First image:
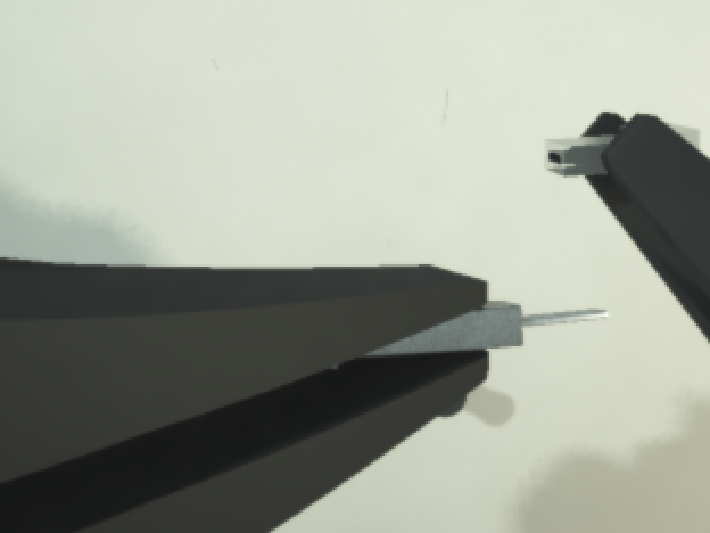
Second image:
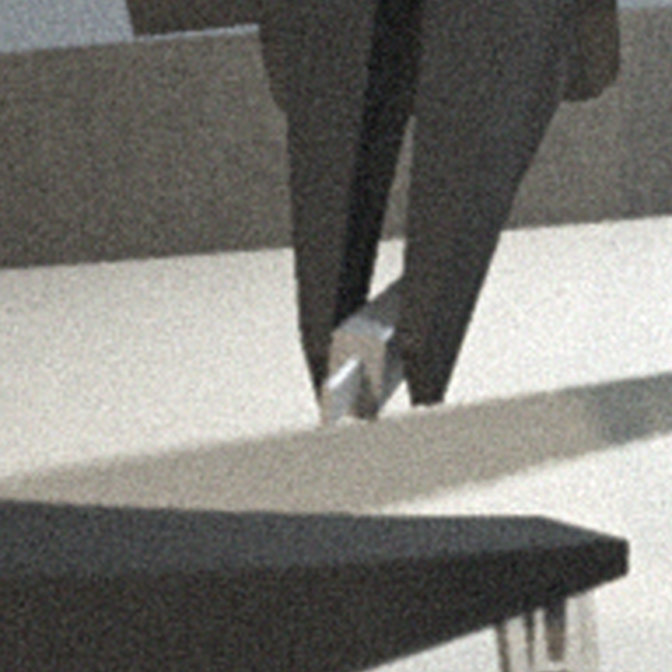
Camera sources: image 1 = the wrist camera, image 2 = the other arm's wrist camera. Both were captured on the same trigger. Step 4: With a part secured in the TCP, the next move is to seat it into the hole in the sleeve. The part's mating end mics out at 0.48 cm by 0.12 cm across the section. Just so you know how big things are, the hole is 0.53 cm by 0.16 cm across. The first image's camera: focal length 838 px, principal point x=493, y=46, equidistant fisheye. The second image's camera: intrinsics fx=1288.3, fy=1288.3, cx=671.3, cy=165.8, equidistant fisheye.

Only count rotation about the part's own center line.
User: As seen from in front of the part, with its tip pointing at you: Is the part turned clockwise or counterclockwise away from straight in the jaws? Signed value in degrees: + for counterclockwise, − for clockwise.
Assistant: -14
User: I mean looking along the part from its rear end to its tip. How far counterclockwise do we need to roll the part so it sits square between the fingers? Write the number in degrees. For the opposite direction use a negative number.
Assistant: -14
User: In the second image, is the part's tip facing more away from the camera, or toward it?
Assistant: toward
